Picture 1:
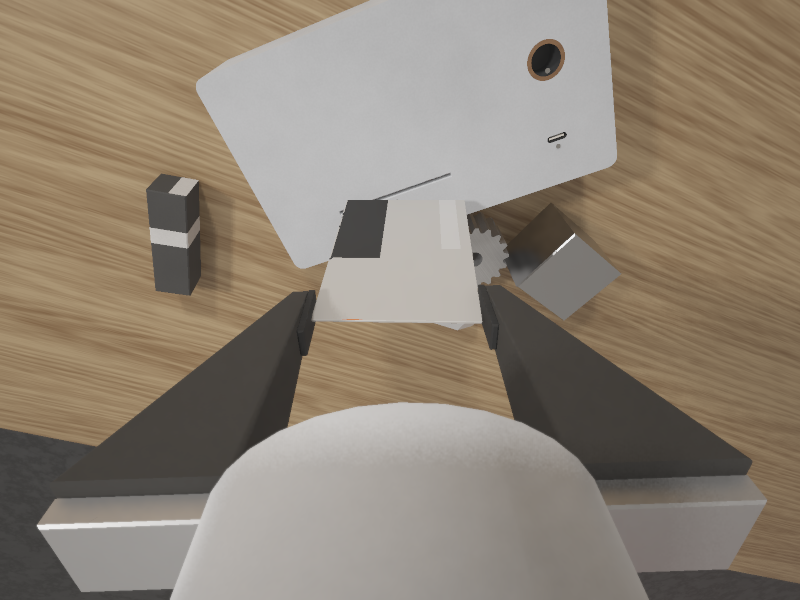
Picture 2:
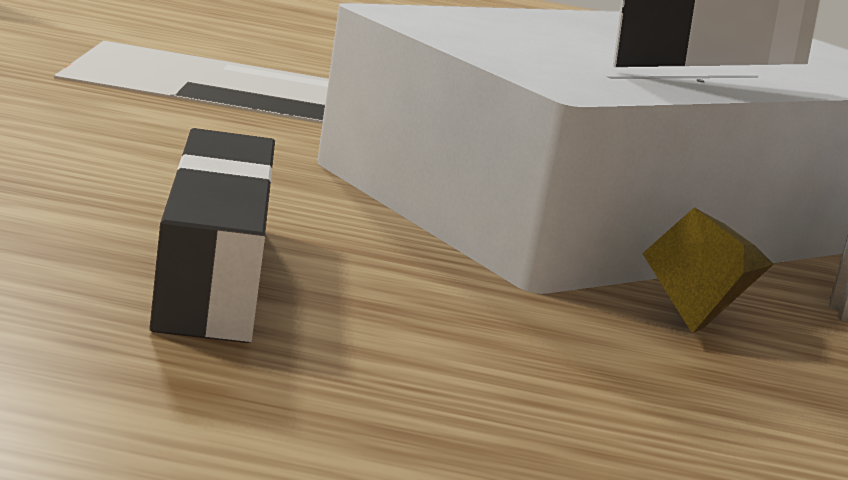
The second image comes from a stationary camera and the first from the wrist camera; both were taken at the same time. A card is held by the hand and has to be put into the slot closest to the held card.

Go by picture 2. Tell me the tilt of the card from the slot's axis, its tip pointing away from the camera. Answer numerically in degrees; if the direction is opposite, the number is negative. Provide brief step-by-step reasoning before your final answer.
If it were straight, the card would be seen about 80° from end-on
It's seen about 75° from end-on
Its back end leans 80 - 75 = 5° toward the camera, so its tip points away from the camera
Final answer: 5
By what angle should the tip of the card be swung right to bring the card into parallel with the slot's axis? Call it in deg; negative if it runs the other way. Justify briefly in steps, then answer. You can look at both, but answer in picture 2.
Tip at (712, 65)
10 mm back along its center line: (718, 26)
If it were straight, that would be at (721, 25)
The difference has a component of 2.8 px left
At about 4.14 px/mm, that's 2.8 / 4.14 = 0.7 mm
Its back end leans asin(0.7 / 10) = 4° that way, so its tip points right
Final answer: -4
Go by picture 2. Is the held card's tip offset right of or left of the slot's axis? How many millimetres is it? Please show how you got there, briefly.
Tip at (712, 65), slot at (688, 77)
Gap along the axis ≈ 3.8 mm
Pushed straight in, it lands at (708, 80)
Its miss has a component of 20.2 px right
Scale that way ≈ 4.08 px/mm
Offset = 20.2 / 4.08 = 5.0 mm
Final answer: Right, 5.0 mm
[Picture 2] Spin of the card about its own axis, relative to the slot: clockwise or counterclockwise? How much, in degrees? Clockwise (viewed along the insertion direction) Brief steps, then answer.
Across its tip, its midline runs from (618, 67) to (801, 64)
Matched to the slot, that would run from (637, 76) to (781, 55)
So it's rolled about 18° clockwise
Final answer: Clockwise, 18 deg
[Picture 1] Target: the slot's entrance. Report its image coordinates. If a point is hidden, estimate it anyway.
(394, 194)
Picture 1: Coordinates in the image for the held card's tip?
(405, 200)
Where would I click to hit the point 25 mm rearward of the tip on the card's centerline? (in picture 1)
(403, 227)
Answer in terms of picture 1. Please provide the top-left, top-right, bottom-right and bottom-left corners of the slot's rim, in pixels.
(341, 211), (448, 174), (449, 176), (342, 213)
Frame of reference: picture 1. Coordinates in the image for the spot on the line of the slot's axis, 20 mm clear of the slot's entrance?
(396, 212)
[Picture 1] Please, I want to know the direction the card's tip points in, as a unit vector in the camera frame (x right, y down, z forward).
[0.04, -0.61, 0.79]
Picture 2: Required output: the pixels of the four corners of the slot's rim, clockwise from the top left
(611, 77), (756, 75), (759, 77), (615, 78)
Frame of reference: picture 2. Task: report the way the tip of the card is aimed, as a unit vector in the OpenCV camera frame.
[-0.07, 0.92, 0.39]
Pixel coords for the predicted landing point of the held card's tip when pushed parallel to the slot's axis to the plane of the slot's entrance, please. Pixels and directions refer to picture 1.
(404, 197)
